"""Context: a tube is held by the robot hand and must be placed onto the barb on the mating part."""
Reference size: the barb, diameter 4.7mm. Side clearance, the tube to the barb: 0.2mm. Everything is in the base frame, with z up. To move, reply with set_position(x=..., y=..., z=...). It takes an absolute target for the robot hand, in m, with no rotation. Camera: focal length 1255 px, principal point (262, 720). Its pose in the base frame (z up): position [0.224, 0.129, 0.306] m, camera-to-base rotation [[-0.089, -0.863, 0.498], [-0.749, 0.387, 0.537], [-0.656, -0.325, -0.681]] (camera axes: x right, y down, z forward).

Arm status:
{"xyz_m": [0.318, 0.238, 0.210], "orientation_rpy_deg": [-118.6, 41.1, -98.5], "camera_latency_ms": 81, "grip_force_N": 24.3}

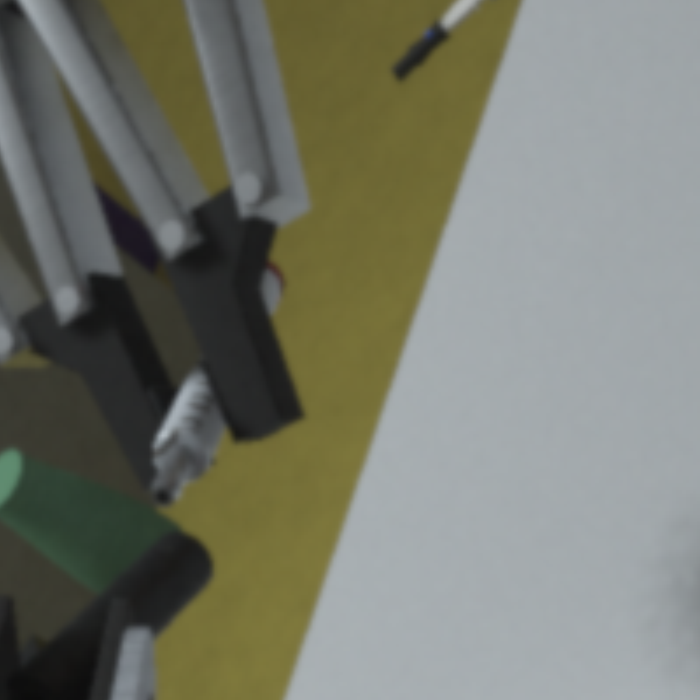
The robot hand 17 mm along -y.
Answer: set_position(x=0.318, y=0.221, z=0.210)
